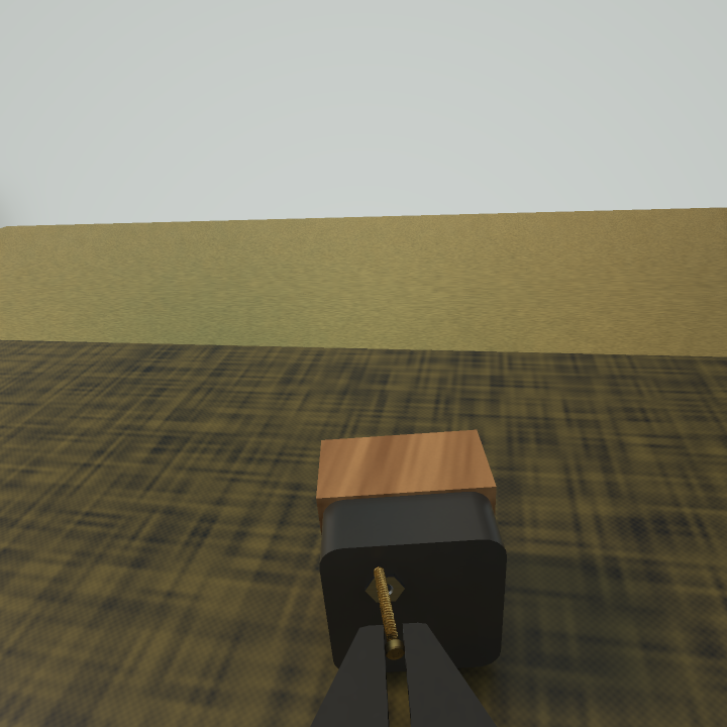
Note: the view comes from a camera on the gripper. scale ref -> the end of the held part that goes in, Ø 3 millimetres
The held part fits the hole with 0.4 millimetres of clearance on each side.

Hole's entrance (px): (385, 589)
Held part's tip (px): (378, 570)
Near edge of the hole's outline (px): (384, 585)
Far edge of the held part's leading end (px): (378, 574)
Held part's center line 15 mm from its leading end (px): (388, 618)
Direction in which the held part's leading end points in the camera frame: [-0.13, -0.45, 0.88]
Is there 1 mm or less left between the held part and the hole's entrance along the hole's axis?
Yes
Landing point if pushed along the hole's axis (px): (378, 569)
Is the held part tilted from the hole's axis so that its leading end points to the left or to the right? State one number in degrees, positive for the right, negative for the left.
-7
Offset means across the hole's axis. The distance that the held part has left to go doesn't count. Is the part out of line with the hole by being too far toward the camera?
Yes
